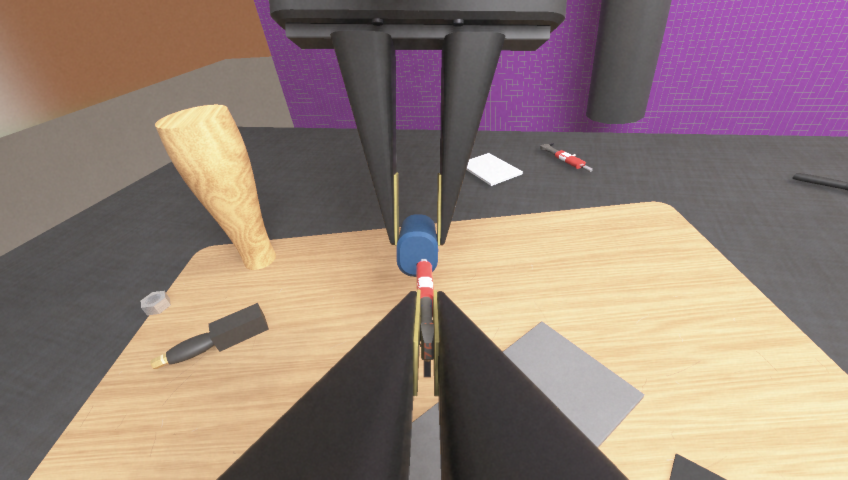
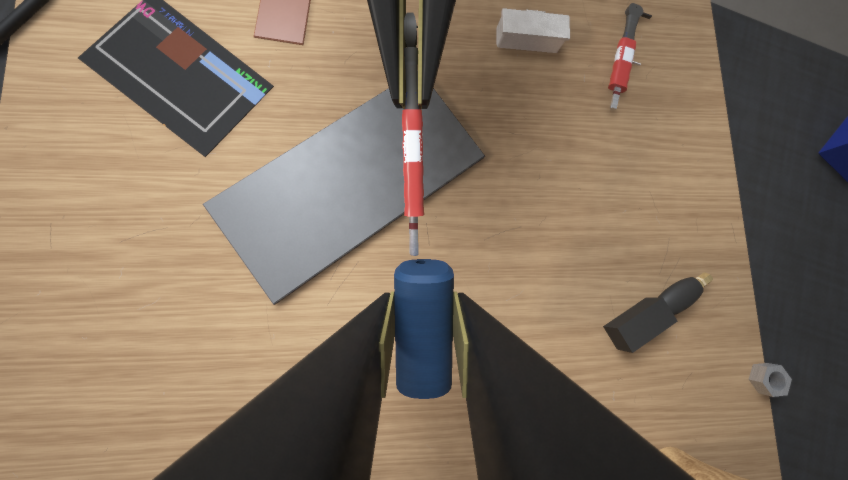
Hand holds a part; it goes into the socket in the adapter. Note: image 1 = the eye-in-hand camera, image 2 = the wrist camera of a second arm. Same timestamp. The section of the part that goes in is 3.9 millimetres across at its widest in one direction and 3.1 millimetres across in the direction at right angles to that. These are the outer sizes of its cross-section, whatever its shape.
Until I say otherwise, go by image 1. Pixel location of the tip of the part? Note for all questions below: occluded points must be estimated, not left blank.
(423, 262)
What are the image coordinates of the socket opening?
(418, 267)
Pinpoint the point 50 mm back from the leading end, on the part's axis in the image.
(425, 310)
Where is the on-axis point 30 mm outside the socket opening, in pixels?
(418, 291)
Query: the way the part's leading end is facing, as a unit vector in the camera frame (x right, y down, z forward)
[-0.02, -0.27, 0.96]
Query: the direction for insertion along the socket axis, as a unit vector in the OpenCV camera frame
[0.00, -0.26, 0.97]
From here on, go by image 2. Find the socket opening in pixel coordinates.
(421, 262)
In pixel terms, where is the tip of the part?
(415, 254)
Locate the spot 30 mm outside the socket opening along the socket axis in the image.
(421, 177)
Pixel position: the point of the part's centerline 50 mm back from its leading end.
(412, 103)
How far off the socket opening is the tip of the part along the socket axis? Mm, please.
3.8 mm
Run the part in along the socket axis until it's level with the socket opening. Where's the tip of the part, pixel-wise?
(415, 265)
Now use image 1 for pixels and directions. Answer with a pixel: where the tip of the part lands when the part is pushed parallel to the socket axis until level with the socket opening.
(423, 259)
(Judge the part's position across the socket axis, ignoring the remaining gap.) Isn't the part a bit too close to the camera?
Yes
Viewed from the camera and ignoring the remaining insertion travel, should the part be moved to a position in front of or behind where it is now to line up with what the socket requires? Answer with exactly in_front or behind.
behind
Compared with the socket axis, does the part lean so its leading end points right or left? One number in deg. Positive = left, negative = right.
1
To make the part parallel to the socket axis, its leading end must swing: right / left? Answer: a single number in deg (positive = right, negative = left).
1
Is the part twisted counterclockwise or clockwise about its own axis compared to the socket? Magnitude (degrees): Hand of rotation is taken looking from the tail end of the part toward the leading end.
Unclear from this view: somewhere between 6° clockwise and 25° counterclockwise. I'd look again from closer, or from another side.
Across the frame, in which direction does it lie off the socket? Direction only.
right
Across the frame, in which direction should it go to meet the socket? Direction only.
left
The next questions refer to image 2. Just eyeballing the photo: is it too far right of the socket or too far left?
It's too far left.
